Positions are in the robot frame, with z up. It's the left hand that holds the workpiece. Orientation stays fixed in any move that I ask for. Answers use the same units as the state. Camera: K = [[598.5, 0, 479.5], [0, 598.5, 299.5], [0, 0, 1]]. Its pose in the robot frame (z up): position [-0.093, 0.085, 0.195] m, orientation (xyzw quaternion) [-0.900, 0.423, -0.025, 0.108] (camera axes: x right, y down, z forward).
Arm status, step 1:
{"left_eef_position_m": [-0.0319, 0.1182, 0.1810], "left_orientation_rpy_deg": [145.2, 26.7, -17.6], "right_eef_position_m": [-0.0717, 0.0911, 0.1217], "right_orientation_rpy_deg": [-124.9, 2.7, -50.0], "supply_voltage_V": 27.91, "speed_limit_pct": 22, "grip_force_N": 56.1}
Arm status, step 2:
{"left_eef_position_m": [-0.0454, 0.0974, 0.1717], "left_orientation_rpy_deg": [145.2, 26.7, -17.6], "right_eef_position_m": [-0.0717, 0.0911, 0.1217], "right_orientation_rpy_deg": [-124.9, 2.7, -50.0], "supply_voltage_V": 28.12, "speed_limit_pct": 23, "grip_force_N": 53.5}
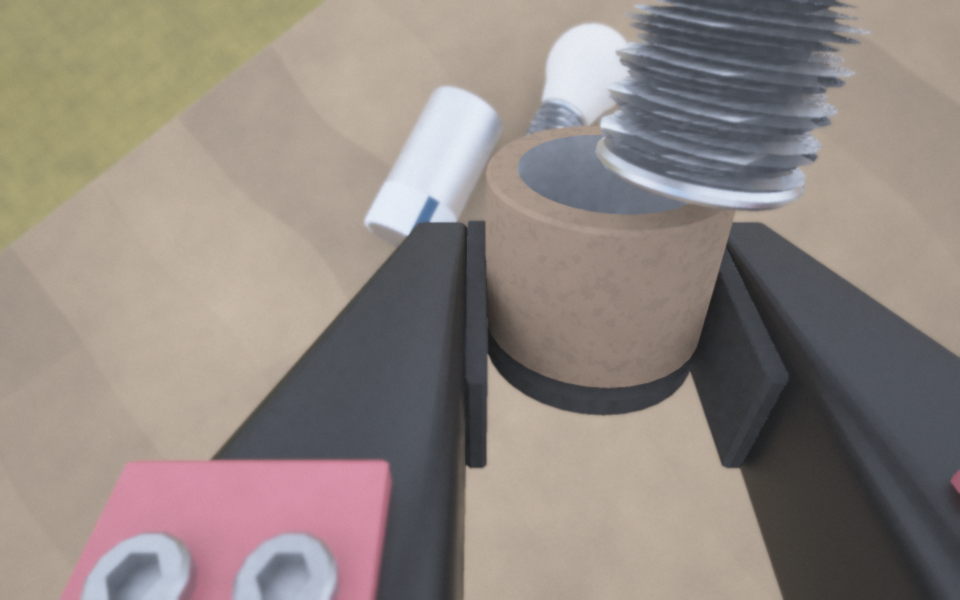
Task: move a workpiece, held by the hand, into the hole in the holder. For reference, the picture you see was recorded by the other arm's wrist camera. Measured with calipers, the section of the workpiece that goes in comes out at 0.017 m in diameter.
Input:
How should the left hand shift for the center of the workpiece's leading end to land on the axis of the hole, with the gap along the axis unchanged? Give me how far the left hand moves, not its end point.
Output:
[0.0025, 0.0085, -0.0062]
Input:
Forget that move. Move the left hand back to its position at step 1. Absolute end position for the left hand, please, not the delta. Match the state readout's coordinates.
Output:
[-0.0319, 0.1182, 0.1810]
